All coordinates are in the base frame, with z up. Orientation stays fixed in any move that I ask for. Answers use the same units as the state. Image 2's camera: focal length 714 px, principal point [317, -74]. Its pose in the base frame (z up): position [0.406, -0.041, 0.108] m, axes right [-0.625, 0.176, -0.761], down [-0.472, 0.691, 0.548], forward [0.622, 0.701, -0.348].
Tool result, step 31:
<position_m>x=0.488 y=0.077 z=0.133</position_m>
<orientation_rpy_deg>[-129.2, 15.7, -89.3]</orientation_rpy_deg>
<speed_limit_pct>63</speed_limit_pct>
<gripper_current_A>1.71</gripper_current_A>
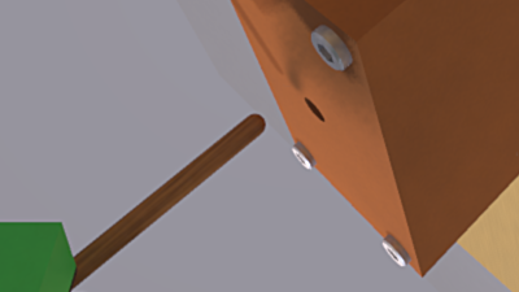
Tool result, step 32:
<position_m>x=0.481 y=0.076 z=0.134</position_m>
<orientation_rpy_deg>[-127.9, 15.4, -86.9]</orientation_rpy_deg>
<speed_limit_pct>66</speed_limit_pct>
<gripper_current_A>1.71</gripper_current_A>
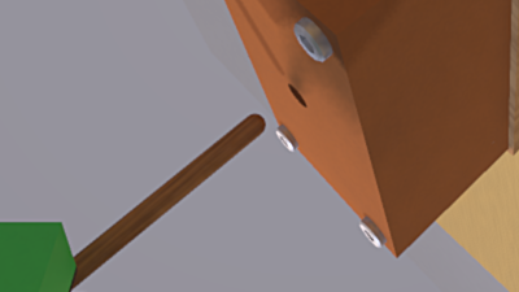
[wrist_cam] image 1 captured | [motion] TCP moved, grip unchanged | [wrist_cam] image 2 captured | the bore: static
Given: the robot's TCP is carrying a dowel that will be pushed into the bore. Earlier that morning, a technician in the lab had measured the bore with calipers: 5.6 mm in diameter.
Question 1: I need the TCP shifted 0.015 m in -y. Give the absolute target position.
x=0.481 y=0.061 z=0.134
